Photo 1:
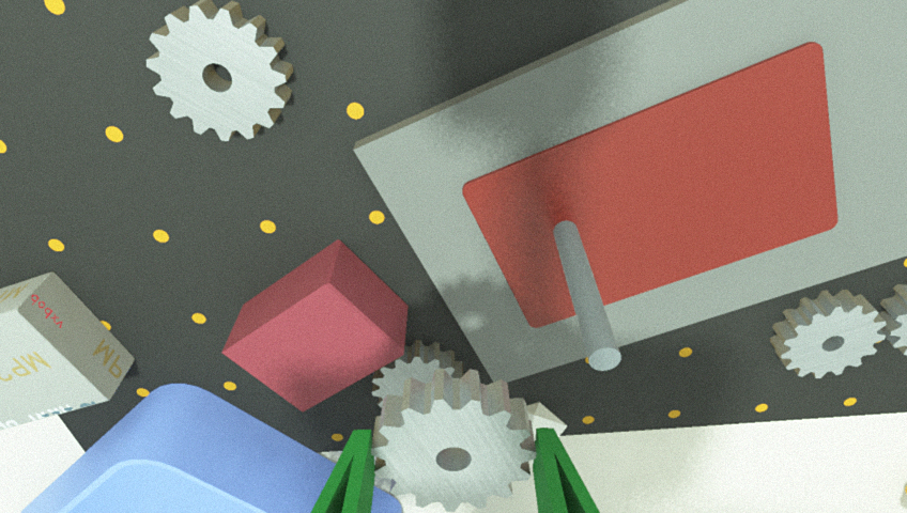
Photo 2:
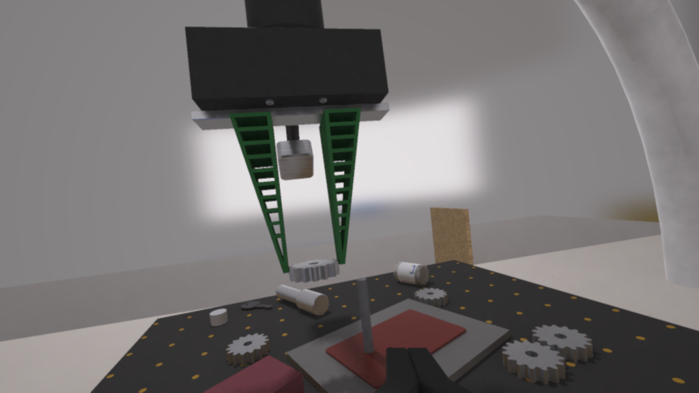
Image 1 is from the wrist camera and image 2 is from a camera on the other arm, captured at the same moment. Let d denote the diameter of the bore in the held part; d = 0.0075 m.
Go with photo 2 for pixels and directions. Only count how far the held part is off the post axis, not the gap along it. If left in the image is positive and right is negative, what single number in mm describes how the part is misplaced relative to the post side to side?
+33.0 mm
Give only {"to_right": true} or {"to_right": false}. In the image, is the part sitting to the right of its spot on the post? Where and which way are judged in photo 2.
{"to_right": false}
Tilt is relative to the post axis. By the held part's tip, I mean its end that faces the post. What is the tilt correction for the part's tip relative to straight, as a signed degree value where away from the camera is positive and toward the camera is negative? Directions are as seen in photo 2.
+4.2°
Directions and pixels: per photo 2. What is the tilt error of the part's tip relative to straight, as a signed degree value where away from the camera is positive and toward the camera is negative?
-4.2°
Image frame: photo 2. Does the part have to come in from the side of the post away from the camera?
No
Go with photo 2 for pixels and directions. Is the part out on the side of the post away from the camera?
No
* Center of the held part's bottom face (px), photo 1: (453, 427)
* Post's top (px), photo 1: (604, 359)
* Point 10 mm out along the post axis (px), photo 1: (615, 392)
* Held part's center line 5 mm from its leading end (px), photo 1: (453, 444)
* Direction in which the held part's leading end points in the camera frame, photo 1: [-0.01, -0.51, 0.86]
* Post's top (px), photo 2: (361, 279)
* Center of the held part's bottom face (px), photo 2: (315, 276)
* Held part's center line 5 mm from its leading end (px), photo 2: (314, 269)
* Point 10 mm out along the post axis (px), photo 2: (360, 266)
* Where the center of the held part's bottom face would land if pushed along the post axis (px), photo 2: (316, 291)
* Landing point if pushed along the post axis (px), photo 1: (453, 391)
